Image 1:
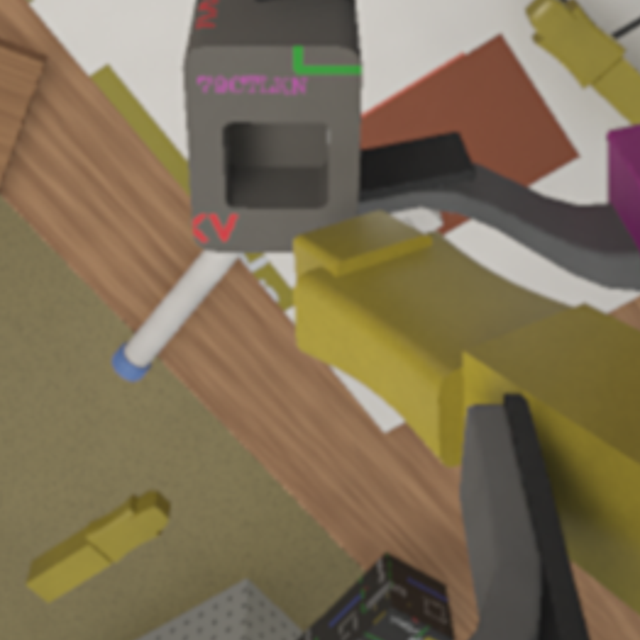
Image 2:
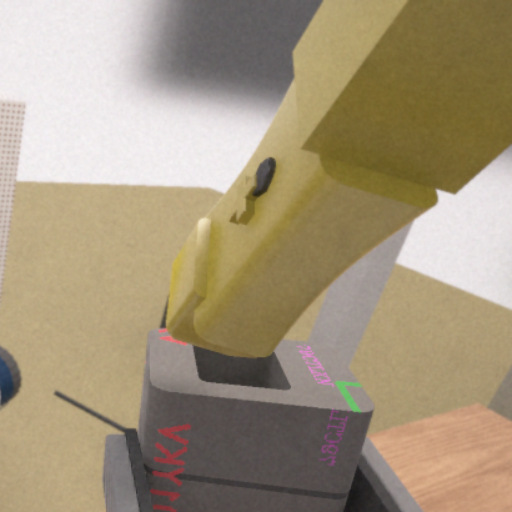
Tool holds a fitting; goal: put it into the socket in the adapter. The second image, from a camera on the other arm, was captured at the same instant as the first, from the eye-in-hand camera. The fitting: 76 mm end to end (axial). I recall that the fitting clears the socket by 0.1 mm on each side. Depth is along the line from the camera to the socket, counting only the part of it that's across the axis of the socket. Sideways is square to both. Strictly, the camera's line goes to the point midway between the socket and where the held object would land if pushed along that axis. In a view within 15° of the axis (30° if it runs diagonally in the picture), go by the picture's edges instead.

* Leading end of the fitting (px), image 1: (328, 261)
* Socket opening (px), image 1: (276, 166)
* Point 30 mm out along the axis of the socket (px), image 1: (270, 325)
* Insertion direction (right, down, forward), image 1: [0.00, -0.51, 0.86]
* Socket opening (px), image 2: (238, 364)
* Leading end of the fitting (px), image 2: (204, 319)
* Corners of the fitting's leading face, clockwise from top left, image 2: (174, 284), (236, 302), (235, 357), (169, 338)
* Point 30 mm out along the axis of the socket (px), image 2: (272, 179)
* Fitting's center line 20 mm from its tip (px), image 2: (275, 231)
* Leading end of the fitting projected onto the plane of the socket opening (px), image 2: (195, 380)
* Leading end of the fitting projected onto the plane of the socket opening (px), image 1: (327, 212)

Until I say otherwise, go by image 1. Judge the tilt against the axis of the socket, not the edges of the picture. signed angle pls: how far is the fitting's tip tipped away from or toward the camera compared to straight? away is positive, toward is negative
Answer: +16°

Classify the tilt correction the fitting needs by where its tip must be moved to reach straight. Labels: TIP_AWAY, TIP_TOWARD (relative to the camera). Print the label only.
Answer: TIP_TOWARD

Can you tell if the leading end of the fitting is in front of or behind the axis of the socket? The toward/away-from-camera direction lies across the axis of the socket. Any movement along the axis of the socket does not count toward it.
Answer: Behind

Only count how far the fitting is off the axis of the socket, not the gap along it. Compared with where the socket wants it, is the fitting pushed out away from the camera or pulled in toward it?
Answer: Pushed out

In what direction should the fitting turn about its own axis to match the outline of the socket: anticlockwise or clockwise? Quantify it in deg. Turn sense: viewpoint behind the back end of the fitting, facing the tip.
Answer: 0°

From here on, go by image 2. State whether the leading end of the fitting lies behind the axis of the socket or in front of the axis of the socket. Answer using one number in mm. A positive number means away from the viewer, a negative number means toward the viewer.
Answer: -8.1

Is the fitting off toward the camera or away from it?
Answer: toward
